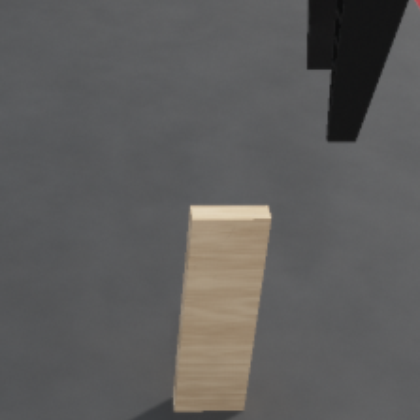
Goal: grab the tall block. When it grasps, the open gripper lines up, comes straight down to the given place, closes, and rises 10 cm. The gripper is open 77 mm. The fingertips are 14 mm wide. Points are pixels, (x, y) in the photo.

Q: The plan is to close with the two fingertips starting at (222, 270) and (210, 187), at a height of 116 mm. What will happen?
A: It's held firmly, and lifts cleanly.
